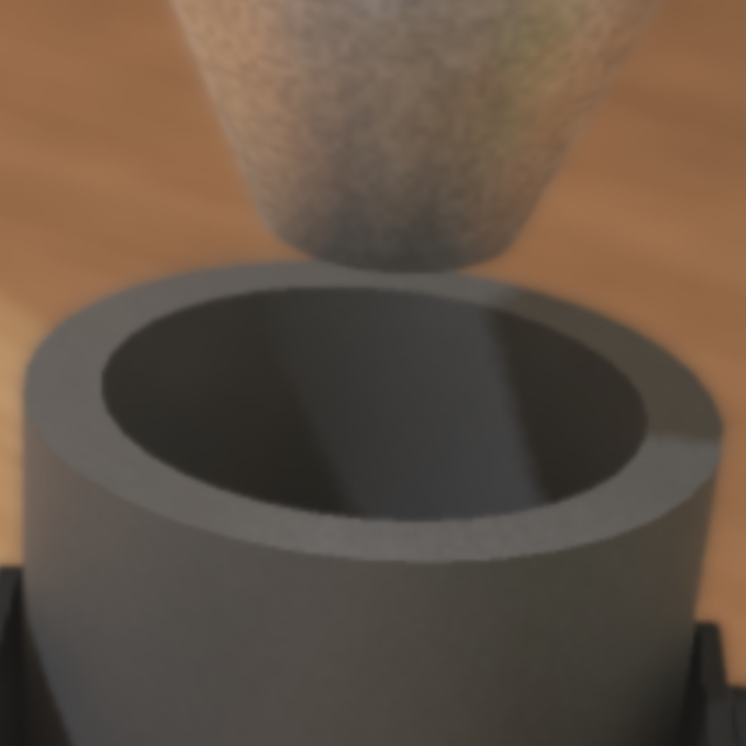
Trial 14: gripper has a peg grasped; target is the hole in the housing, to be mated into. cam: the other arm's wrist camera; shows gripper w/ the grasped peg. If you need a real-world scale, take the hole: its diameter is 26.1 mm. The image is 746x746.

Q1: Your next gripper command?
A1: It's lined up and straight, so push it straight in.
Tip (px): x=389, y=223
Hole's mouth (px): x=375, y=394
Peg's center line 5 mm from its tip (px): x=397, y=116
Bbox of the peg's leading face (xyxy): [261, 177, 516, 273]
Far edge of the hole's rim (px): x=384, y=288
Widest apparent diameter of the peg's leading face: 256 px
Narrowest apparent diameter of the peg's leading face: 94 px
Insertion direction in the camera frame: [-0.08, 0.83, 0.56]
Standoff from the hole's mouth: 9 mm
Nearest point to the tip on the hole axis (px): x=389, y=222
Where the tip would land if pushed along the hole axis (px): x=375, y=395
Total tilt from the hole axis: 0°
